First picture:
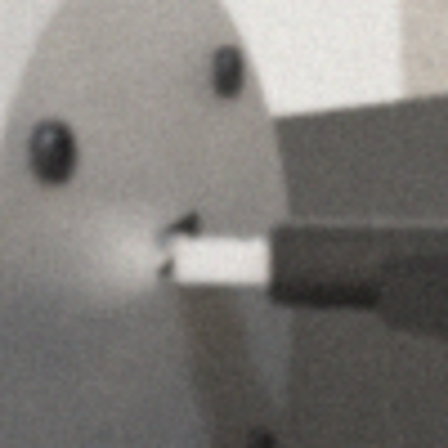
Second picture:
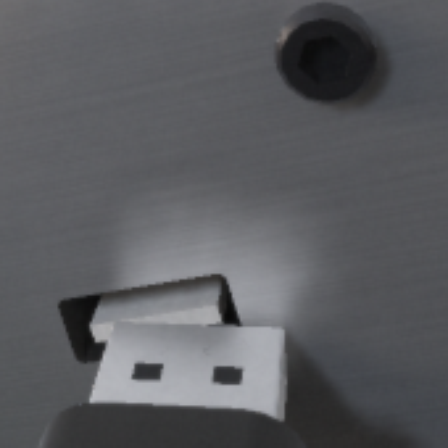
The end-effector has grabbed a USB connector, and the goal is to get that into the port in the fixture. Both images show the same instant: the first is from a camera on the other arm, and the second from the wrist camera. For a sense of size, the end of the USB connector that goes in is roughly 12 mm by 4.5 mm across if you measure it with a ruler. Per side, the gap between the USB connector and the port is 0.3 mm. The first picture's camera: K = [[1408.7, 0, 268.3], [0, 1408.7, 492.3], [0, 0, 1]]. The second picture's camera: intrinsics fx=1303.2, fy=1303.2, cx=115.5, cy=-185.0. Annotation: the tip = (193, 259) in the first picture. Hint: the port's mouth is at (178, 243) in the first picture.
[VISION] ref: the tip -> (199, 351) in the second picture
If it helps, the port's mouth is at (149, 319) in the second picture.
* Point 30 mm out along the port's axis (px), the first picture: (422, 250)
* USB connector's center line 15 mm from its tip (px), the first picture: (311, 262)
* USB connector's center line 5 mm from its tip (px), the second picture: (190, 397)
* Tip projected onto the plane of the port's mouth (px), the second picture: (200, 348)
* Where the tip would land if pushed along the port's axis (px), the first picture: (190, 259)
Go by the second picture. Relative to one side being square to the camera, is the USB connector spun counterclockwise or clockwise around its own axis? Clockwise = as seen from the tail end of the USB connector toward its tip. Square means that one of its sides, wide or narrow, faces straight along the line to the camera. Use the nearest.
Counterclockwise
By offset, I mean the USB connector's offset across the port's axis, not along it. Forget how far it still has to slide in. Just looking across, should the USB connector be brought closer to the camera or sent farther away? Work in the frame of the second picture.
closer
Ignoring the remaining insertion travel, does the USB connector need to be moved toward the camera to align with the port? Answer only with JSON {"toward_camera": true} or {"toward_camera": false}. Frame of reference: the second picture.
{"toward_camera": true}
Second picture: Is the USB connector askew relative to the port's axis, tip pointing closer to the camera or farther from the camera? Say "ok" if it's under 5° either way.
ok
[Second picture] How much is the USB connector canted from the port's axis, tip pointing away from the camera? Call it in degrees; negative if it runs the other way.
0.6
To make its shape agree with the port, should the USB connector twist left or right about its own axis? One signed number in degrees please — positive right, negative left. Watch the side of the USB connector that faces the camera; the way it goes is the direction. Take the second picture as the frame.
-13.4
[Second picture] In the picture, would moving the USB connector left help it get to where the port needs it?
Yes
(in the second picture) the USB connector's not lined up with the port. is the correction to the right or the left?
to the left
